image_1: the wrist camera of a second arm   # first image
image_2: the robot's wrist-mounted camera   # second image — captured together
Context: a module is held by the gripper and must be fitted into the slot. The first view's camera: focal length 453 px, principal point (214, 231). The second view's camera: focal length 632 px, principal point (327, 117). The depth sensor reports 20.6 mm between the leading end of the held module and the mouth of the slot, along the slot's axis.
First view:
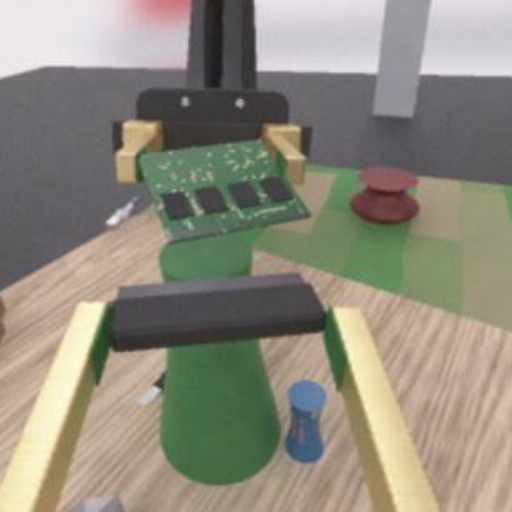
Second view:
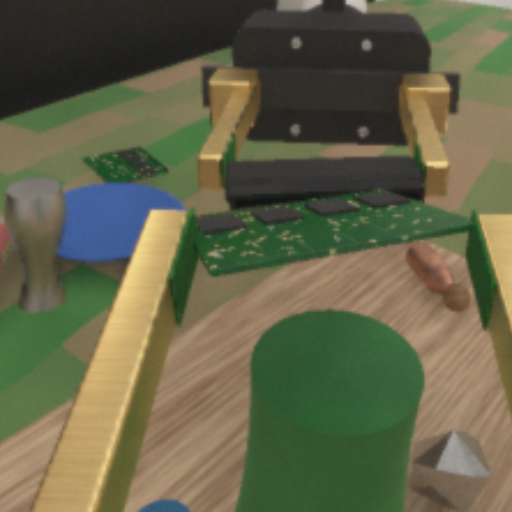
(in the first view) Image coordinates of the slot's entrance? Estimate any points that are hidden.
(211, 285)
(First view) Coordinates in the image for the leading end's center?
(244, 229)
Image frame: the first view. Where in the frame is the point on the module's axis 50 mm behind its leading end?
(201, 149)
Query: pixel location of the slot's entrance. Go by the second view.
(329, 199)
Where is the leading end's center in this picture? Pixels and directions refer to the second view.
(285, 205)
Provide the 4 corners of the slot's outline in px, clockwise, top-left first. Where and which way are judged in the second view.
(234, 199), (420, 192), (419, 199), (234, 207)
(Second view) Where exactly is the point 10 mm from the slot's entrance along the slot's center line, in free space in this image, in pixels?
(333, 214)
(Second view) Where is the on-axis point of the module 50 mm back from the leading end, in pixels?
(354, 246)
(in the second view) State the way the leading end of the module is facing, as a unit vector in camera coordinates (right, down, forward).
[-0.34, -0.03, 0.94]
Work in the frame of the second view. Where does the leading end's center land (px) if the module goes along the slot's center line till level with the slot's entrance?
(280, 174)
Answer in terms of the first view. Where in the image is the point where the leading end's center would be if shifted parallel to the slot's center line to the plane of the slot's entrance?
(256, 259)
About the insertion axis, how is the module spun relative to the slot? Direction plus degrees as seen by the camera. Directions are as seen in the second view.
CCW 1.8°
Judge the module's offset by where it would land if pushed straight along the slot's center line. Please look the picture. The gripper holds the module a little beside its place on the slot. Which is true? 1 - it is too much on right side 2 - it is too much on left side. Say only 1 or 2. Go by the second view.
2
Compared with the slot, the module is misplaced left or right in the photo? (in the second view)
Left
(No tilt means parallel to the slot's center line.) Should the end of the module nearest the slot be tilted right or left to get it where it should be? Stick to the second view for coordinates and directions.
right
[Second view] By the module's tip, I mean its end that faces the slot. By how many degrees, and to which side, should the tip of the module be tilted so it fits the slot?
15.3° to the right
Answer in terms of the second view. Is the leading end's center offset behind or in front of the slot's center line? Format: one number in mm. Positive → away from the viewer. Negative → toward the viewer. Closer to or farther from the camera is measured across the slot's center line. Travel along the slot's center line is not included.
-12.4
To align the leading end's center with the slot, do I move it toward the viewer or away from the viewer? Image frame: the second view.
away
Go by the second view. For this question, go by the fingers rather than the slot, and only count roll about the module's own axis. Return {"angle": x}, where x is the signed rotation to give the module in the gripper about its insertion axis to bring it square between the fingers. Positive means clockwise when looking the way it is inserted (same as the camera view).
{"angle": 5.3}
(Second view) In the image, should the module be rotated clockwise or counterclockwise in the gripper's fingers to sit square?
clockwise
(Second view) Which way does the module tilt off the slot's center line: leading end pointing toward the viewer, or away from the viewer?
away
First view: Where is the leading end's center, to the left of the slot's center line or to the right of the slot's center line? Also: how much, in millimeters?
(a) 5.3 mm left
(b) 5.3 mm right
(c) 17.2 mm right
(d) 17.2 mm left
c
